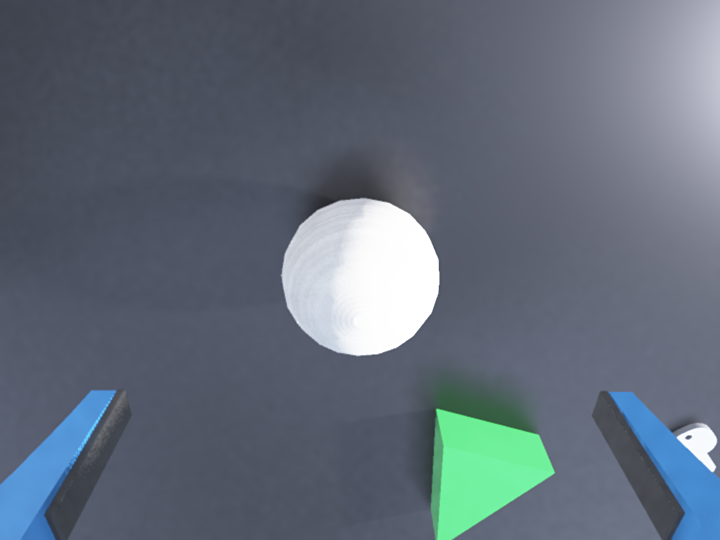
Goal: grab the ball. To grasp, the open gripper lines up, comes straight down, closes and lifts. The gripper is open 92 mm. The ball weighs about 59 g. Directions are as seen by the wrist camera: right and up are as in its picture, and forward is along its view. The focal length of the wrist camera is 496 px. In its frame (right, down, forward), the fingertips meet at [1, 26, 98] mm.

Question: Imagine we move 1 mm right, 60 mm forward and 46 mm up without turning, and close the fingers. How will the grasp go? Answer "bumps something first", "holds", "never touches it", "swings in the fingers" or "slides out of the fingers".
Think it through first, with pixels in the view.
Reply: Open fingertips: [221, 204] and [511, 207]
Their height above the table: 41 mm
Way in: clear.
Between the pads: nothing. They close 4 mm to the side of it.
Answer: never touches it
